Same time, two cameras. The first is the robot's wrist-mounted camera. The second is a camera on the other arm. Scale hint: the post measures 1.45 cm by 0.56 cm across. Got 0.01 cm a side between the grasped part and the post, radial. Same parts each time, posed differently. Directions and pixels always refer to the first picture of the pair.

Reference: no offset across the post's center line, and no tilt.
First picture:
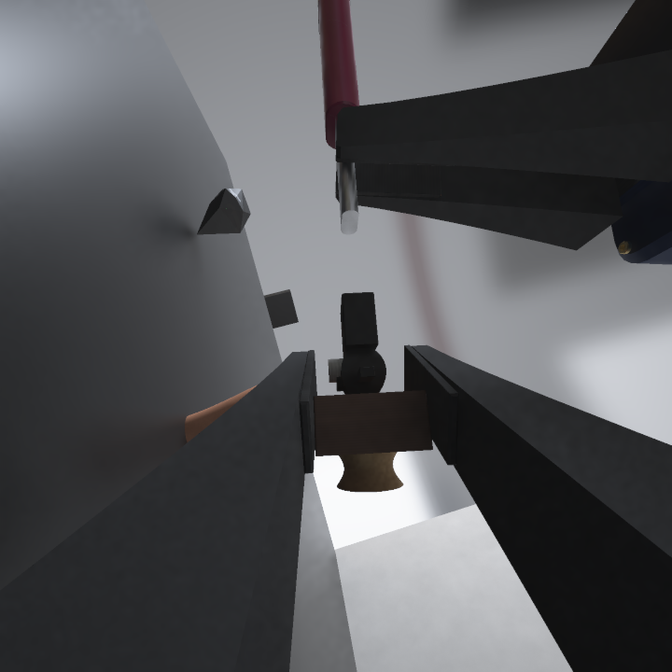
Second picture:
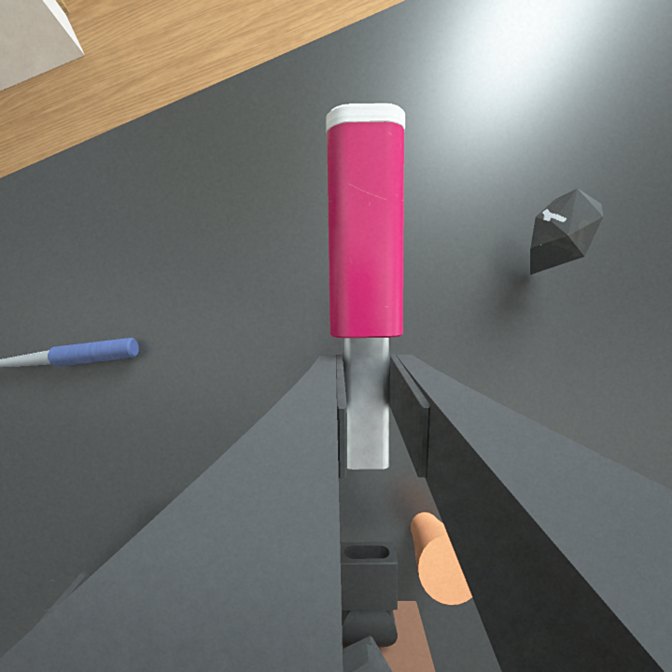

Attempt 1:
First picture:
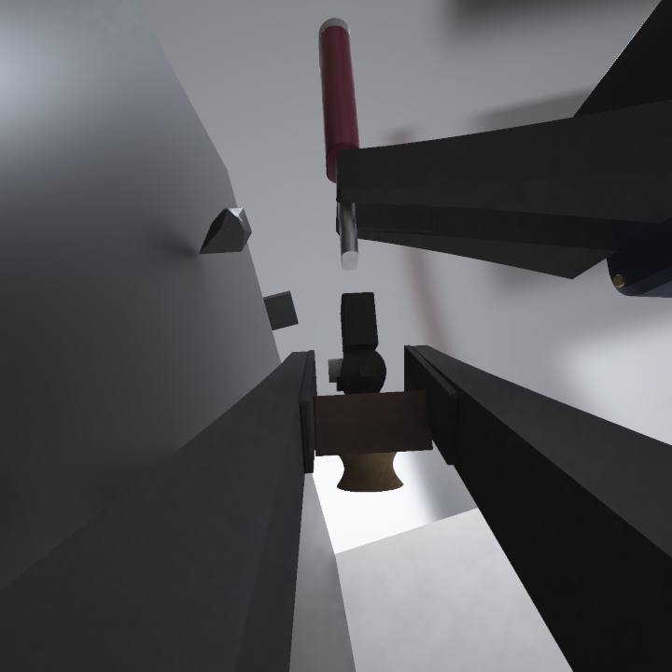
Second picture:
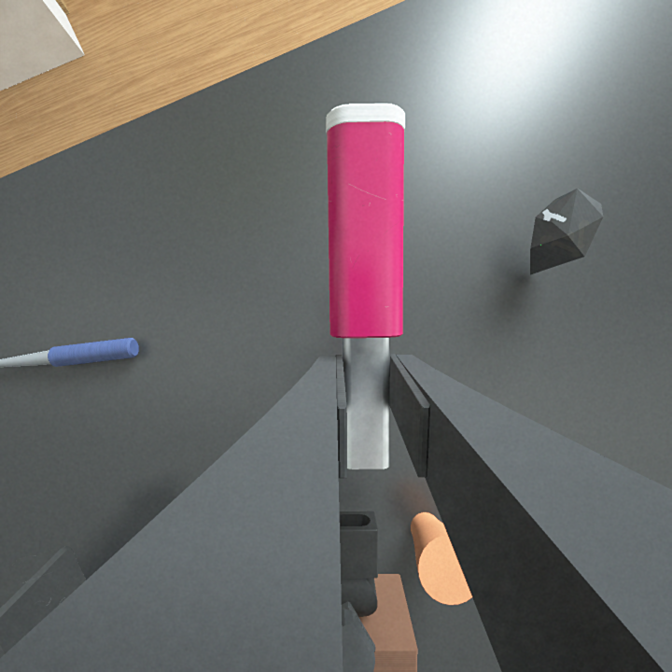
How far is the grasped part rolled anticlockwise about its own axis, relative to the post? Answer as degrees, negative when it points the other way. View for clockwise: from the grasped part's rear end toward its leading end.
0.0
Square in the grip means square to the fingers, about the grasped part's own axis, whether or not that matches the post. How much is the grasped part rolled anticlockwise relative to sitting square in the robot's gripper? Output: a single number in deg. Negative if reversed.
0.0
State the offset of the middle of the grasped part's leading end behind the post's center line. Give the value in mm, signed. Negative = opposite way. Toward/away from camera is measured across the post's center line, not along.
-6.2
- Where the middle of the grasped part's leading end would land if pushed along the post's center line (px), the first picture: [351, 252]

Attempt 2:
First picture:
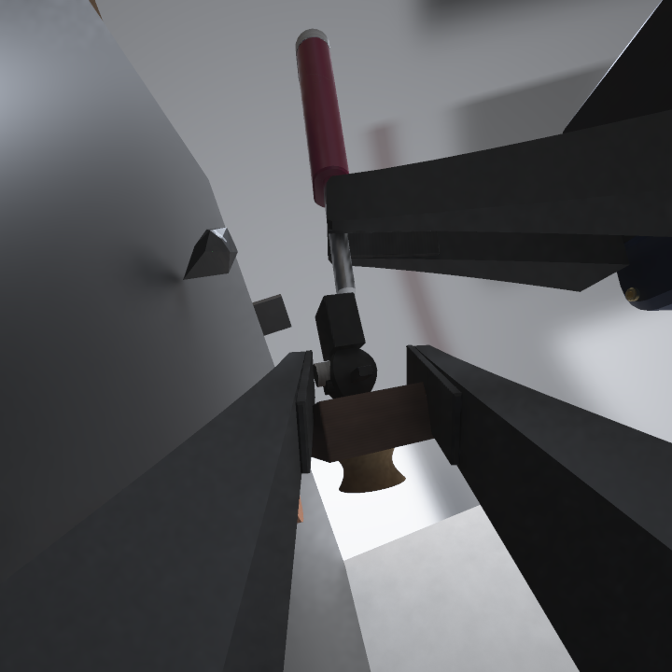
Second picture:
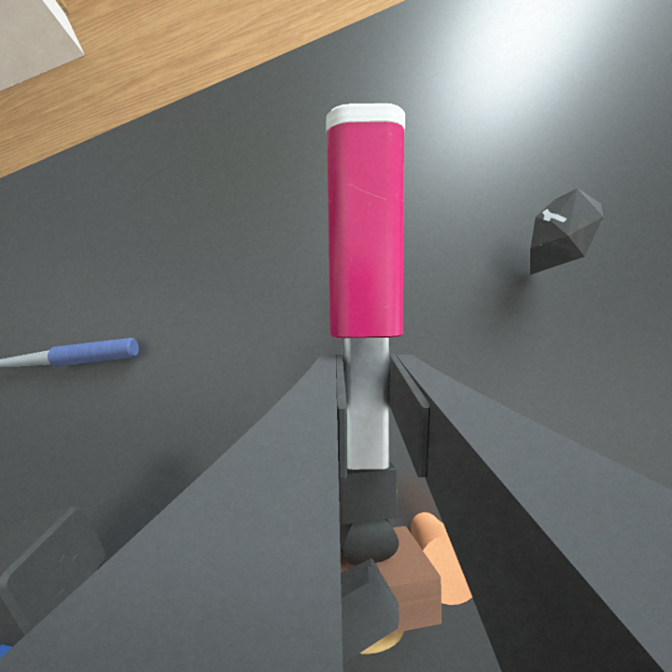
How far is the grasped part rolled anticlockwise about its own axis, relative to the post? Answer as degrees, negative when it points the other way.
-11.1
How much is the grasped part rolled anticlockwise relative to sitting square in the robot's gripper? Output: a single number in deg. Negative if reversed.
-11.2
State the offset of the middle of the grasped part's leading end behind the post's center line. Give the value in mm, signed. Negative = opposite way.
-0.4
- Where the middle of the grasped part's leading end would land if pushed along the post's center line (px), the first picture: [332, 297]

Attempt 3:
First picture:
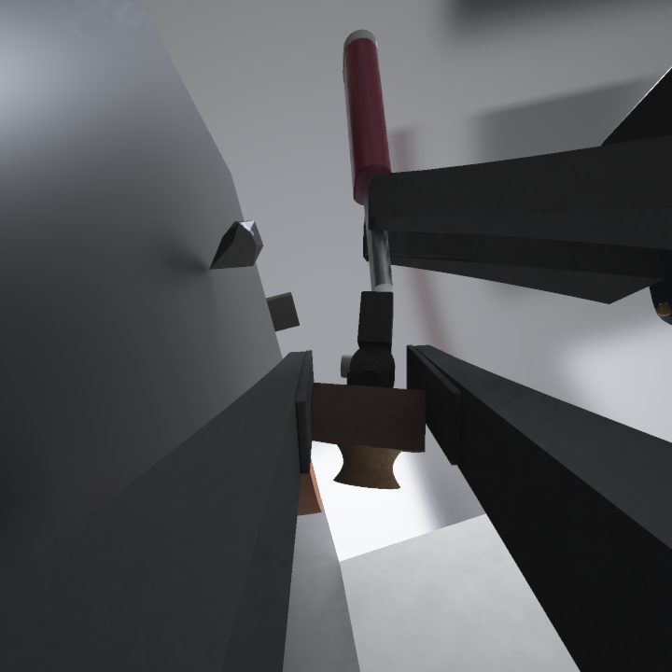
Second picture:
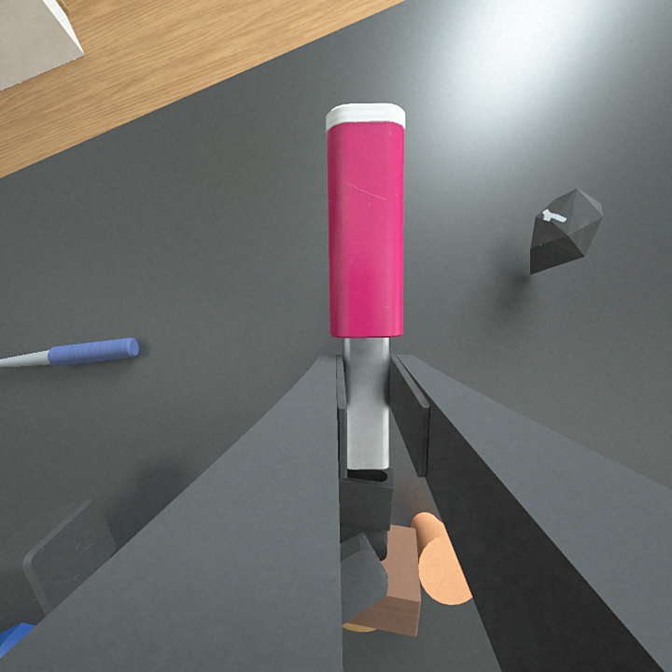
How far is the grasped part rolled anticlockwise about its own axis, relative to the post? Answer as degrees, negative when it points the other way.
9.3
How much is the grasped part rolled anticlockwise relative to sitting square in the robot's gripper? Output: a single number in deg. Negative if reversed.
9.1
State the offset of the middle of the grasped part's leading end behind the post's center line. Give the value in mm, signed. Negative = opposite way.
-0.7
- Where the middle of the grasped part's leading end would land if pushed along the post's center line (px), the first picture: [377, 292]
